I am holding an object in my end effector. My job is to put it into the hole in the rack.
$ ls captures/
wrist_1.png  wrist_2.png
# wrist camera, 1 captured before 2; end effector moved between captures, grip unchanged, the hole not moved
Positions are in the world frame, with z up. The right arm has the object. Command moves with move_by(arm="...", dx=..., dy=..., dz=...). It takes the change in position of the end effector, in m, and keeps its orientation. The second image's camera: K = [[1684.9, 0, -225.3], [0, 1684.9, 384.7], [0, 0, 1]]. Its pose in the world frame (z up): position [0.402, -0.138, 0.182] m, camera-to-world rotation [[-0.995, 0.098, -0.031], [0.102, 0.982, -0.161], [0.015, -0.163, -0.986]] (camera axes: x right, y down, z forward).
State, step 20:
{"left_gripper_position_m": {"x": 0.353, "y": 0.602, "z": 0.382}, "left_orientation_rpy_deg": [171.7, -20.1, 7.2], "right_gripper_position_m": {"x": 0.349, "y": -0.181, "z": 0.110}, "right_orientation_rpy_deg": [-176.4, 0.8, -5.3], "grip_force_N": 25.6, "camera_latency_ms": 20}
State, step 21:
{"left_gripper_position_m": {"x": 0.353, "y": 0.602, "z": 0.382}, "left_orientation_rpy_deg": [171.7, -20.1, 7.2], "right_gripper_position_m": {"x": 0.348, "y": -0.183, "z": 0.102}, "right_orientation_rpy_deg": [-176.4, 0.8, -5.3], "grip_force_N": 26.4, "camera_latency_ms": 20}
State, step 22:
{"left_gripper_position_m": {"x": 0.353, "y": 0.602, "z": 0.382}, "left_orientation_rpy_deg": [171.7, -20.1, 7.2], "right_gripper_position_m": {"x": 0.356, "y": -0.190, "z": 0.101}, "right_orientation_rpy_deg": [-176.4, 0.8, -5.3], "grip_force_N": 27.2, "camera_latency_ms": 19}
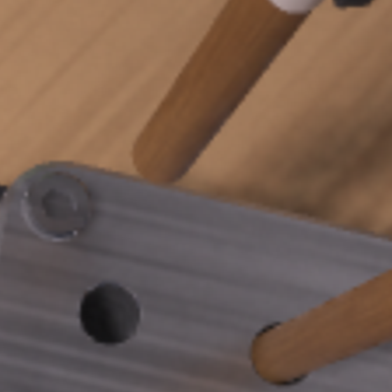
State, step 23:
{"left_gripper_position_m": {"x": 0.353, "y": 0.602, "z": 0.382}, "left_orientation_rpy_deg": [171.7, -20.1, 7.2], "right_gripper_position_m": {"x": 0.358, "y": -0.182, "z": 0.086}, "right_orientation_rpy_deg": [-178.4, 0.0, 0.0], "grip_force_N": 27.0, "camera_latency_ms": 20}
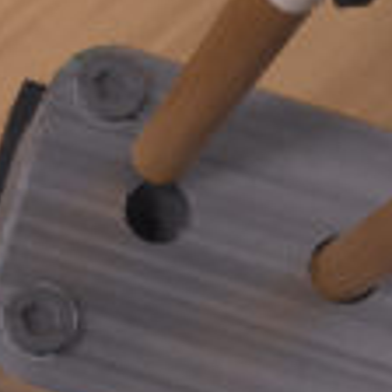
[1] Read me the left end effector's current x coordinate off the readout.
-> 0.353
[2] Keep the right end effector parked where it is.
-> move_by(arm="right", dx=0.000, dy=0.000, dz=0.000)
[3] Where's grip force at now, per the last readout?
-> 27.0 N
